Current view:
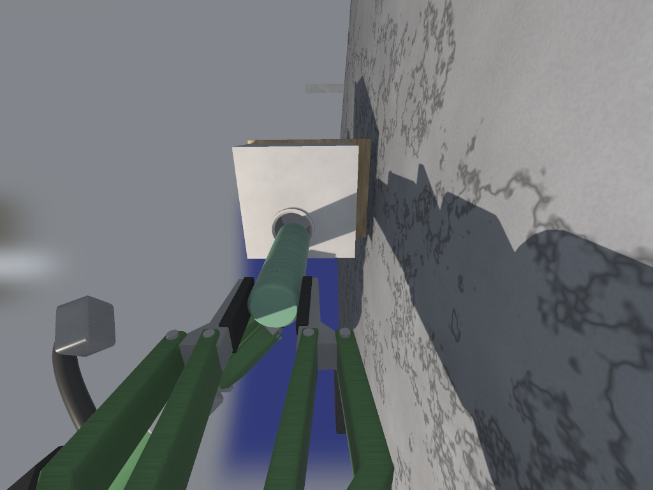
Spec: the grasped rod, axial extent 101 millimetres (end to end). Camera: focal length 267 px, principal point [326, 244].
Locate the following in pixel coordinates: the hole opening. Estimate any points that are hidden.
[292, 230]
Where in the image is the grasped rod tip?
[293, 237]
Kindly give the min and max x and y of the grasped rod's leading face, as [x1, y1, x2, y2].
[279, 224, 307, 250]
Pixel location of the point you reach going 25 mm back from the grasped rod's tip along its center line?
[290, 249]
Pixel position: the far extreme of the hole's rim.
[287, 246]
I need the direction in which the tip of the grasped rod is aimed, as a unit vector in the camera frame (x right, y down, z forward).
[-0.01, -0.39, 0.92]
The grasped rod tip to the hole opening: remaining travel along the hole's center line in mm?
1 mm
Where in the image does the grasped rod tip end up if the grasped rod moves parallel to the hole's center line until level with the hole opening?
[293, 237]
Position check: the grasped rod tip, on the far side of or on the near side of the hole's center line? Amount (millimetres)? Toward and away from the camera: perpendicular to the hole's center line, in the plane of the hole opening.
6 mm to the far side
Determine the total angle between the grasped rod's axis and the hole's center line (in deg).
0.0
